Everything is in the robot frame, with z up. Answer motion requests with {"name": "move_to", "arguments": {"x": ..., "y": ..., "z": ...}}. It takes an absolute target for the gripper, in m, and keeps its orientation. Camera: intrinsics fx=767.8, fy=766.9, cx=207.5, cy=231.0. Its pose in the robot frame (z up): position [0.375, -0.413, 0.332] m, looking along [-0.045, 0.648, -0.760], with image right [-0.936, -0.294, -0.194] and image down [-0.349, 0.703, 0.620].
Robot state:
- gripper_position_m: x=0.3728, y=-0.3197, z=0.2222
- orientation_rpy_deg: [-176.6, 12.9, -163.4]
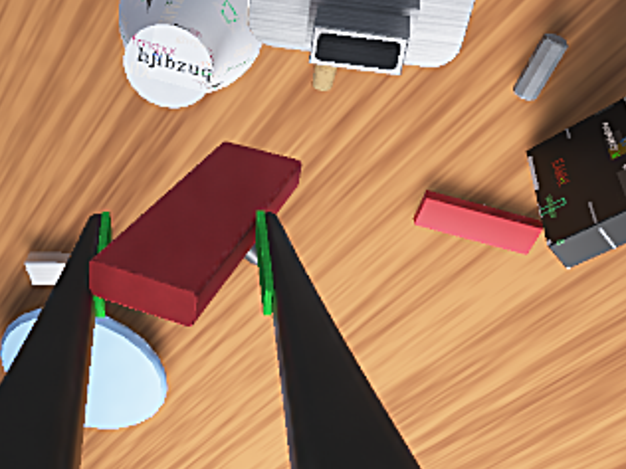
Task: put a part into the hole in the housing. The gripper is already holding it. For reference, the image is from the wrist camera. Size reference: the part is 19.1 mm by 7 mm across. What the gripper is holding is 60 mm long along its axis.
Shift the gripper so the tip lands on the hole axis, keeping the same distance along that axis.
{"name": "move_to", "arguments": {"x": 0.3588, "y": -0.3368, "z": 0.2232}}

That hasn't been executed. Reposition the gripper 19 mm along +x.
{"name": "move_to", "arguments": {"x": 0.3918, "y": -0.3197, "z": 0.2222}}
